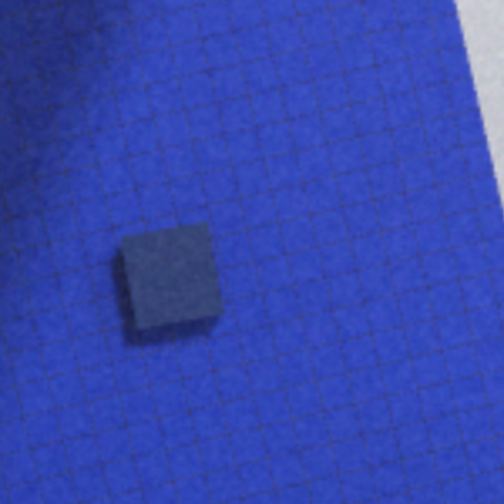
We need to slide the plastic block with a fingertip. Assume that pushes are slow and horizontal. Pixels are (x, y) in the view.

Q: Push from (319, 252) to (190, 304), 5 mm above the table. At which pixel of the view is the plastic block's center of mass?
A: (173, 275)

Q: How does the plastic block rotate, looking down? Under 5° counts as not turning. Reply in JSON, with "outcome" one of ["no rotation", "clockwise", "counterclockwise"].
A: {"outcome": "clockwise"}
